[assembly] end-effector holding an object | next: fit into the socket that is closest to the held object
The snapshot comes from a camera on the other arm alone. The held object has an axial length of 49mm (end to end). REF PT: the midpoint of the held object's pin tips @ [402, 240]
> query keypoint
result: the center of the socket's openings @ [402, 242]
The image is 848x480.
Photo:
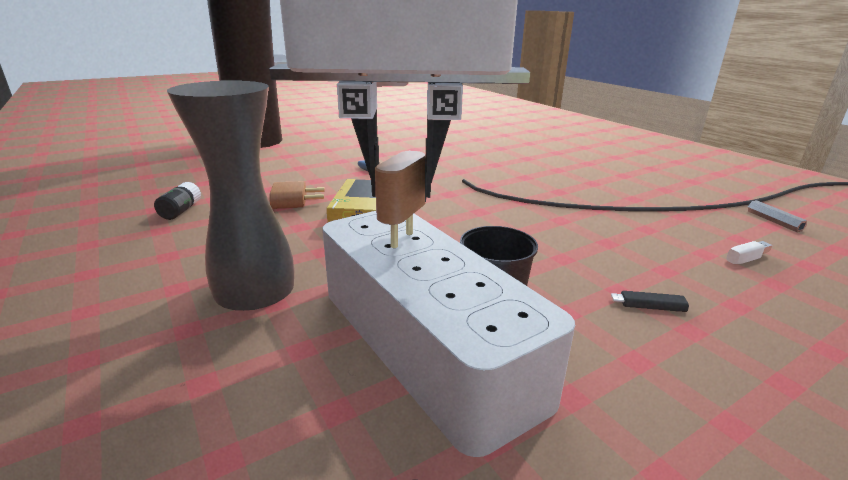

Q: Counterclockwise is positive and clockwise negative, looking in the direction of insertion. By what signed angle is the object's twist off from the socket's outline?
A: +31.1°

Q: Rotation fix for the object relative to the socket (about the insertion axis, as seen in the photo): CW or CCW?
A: CW

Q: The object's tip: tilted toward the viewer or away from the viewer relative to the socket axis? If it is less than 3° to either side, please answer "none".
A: none

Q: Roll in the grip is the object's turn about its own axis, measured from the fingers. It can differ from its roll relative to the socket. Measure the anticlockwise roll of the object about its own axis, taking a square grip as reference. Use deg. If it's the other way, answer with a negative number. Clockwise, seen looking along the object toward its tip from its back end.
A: -25.7

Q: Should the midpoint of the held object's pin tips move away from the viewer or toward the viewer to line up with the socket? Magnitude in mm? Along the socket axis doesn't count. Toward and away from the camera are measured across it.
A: 0 mm

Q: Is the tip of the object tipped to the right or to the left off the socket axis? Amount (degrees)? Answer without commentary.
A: 0.2° left

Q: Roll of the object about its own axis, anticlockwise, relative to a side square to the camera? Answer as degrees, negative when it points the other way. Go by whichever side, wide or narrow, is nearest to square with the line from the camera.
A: -28.0

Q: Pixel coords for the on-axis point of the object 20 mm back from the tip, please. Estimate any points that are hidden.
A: [402, 209]

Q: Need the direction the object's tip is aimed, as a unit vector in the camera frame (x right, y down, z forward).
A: [-0.02, 0.89, 0.46]

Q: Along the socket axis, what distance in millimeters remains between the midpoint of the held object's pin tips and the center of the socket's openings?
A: 1 mm

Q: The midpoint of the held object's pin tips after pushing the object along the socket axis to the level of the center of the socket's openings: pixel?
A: [402, 242]

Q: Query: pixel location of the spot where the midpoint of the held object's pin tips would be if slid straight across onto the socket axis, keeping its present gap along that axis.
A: [402, 240]
